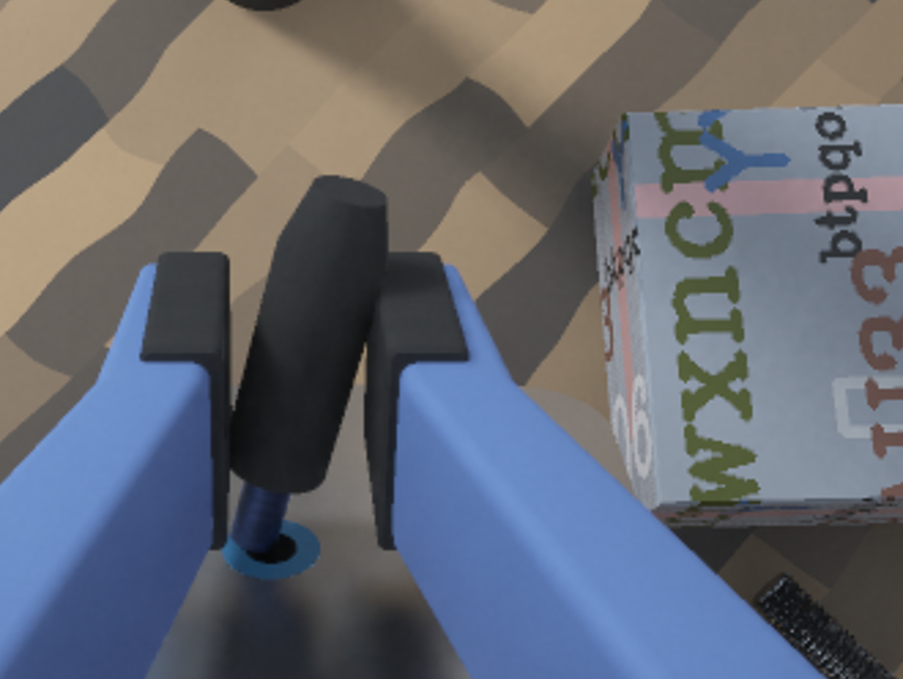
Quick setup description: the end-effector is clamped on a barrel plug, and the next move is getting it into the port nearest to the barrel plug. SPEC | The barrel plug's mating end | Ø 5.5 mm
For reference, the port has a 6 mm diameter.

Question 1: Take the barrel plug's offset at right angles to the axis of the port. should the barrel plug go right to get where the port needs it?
yes

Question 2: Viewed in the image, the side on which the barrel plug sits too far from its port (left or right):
Left

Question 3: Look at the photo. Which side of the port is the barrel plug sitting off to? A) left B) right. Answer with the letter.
A

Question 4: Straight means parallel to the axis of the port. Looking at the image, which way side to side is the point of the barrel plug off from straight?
Left

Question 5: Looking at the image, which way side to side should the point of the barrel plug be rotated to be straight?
Right
